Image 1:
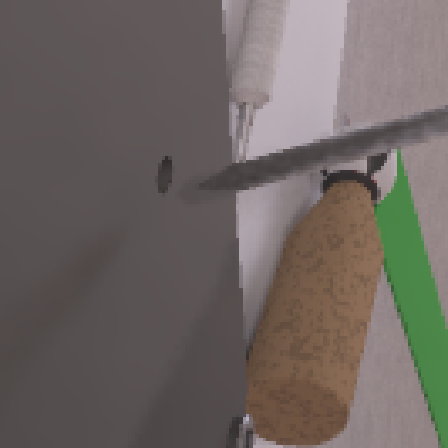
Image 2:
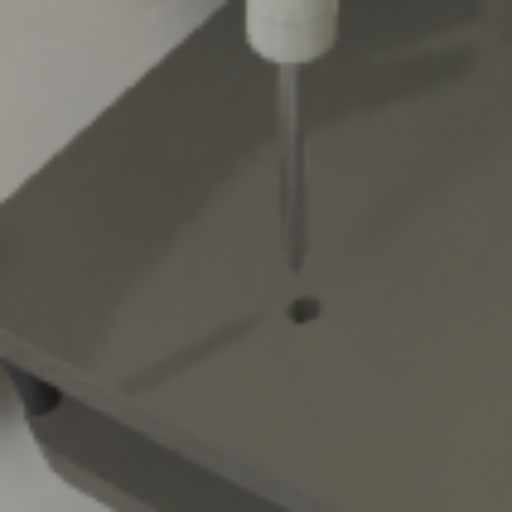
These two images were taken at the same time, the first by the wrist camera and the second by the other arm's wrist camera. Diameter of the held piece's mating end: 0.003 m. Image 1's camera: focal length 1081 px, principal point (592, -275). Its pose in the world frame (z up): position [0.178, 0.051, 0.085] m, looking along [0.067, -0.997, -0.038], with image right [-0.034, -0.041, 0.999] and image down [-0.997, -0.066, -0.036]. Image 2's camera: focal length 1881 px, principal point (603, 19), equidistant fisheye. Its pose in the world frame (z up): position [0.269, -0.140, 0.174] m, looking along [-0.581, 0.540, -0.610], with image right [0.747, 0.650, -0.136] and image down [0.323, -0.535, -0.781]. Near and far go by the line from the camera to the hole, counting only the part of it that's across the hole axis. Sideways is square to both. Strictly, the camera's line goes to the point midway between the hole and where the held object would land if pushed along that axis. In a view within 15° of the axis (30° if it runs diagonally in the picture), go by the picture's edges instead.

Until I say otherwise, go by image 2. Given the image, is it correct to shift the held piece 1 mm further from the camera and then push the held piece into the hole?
Not yet. That move goes the wrong way. Swing the held piece's rear end 11° to the left and 11° further from the camera, pivoting on its tip. Move the held piece 1 mm nearer to the camera. Then push it straight in.

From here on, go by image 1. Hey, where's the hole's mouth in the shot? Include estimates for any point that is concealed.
(165, 175)

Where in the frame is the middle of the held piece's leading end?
(197, 188)

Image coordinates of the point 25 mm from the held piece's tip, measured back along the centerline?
(411, 130)

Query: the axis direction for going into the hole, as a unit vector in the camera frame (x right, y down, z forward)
[-1.00, 0.04, 0.04]

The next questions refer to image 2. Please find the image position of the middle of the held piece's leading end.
(295, 273)

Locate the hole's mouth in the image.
(304, 309)

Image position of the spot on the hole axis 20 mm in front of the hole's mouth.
(257, 176)

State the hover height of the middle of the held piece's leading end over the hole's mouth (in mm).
4 mm

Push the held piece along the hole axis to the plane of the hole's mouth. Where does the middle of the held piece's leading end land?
(304, 299)

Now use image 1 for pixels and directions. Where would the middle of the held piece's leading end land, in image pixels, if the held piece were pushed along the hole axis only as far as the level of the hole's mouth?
(160, 188)

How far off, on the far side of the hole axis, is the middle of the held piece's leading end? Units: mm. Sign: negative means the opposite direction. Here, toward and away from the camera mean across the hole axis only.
-1

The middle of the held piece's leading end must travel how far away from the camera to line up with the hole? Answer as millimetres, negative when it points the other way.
1
